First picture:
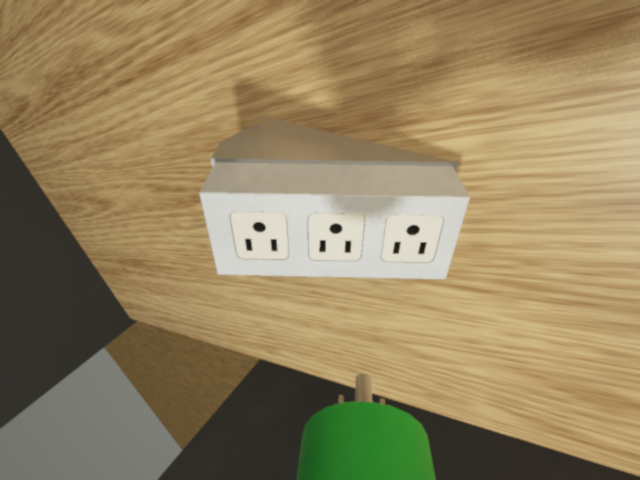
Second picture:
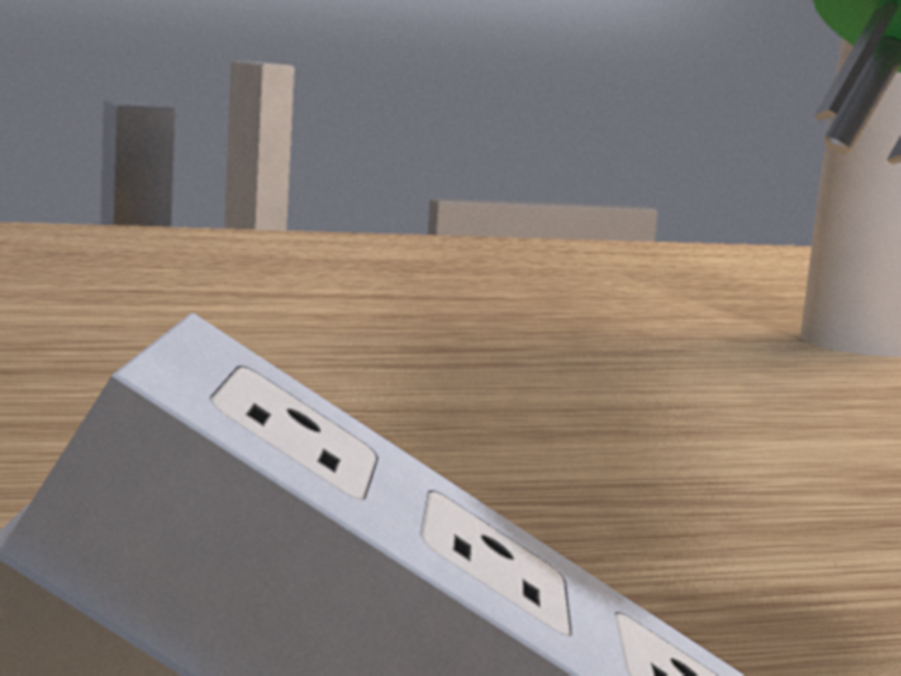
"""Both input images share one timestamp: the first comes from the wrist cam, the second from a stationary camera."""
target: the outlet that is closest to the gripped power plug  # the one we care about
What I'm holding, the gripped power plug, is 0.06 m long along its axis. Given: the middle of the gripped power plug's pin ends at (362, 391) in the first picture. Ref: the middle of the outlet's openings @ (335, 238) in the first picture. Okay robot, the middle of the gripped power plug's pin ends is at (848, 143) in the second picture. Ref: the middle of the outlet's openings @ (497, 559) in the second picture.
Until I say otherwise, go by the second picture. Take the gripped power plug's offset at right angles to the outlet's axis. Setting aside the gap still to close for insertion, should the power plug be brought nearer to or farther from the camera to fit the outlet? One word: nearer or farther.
nearer
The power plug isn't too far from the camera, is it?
Yes, it is.
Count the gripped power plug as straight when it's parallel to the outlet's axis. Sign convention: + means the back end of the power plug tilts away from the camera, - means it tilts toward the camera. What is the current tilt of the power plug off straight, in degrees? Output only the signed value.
+10
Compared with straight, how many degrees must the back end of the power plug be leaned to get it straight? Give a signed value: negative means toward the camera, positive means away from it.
-10°
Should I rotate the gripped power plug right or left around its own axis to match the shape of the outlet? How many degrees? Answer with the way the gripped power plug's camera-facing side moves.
0°
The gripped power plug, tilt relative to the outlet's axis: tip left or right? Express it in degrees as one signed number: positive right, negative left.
6
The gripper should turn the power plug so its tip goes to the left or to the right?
So the tip goes to the left.
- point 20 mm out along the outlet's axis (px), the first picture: (335, 265)
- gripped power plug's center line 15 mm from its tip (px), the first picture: (362, 435)
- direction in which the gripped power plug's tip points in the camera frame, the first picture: [0.09, -0.45, 0.89]
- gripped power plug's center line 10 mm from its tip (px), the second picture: (882, 85)
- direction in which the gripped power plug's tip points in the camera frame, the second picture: [-0.50, 0.87, -0.02]
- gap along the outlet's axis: 82.4 mm
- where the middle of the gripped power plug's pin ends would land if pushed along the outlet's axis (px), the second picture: (536, 577)
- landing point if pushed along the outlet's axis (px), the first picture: (351, 232)
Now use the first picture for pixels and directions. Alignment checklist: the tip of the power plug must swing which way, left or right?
left
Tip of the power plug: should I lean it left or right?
Left.
